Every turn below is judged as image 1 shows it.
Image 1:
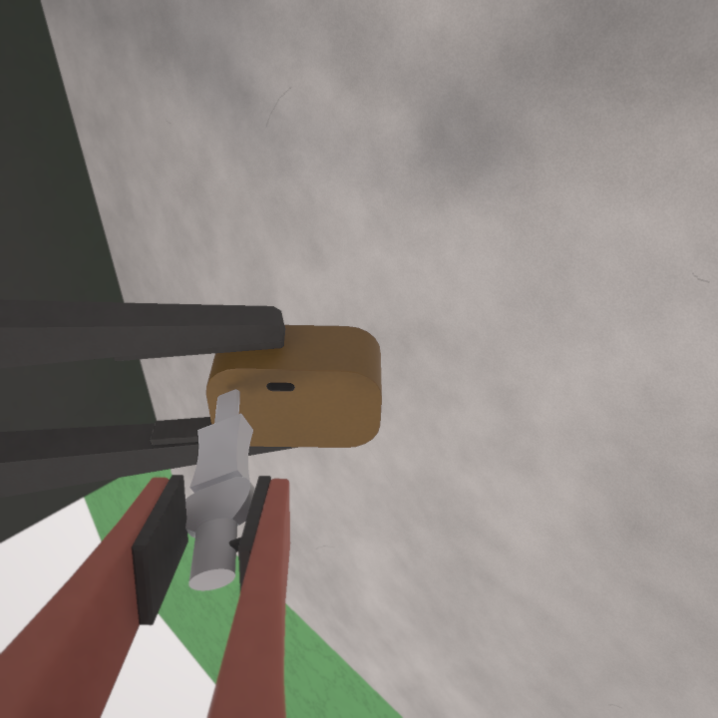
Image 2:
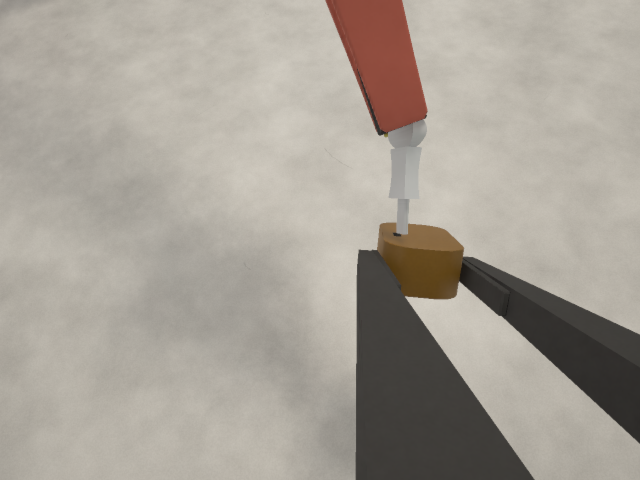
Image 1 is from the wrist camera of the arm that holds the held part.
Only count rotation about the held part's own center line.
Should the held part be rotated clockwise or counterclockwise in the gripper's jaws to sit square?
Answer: clockwise
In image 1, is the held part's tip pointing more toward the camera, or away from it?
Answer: away
